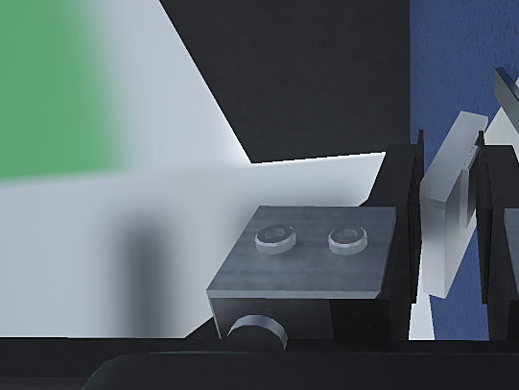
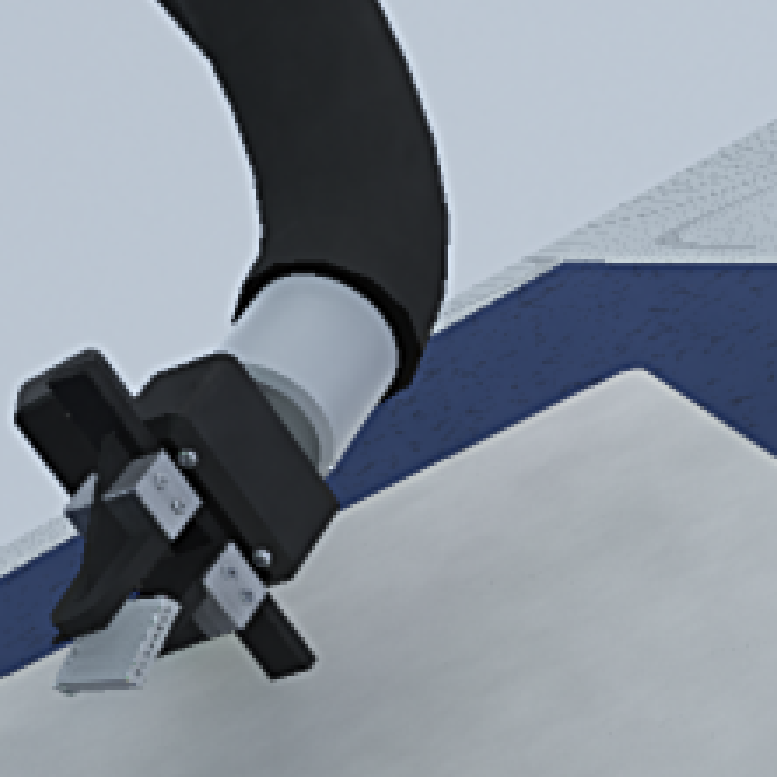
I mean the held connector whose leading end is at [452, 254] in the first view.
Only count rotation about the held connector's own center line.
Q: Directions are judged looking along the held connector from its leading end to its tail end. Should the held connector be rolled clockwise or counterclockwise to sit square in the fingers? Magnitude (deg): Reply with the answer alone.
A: 19 degrees clockwise
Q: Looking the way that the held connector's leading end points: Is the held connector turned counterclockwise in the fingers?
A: no
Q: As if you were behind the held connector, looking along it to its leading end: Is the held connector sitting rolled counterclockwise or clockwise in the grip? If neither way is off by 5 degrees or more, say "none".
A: clockwise
